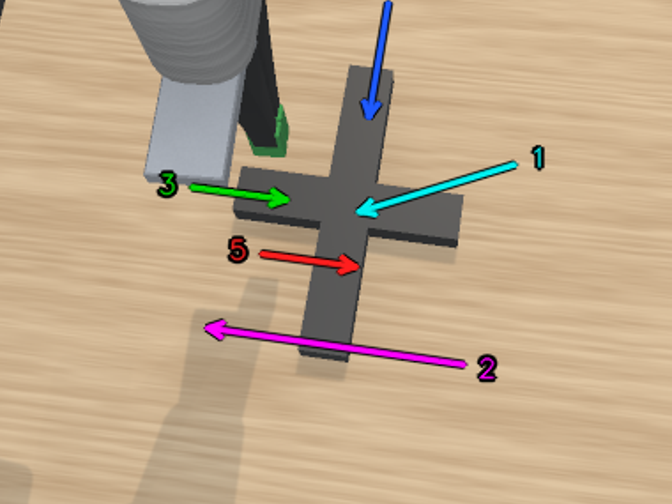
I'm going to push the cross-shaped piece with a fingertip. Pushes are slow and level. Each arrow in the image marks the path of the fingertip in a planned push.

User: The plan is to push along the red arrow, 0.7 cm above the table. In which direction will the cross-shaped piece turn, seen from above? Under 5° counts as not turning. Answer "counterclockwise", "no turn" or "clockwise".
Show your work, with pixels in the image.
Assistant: The push goes from [262, 254] to [355, 266].
In the image, it goes mostly right.
The center of mass is at [348, 206].
The push's line passes below the center of mass.
Pushing right, below the center of mass, turns it counterclockwise.
Answer: counterclockwise
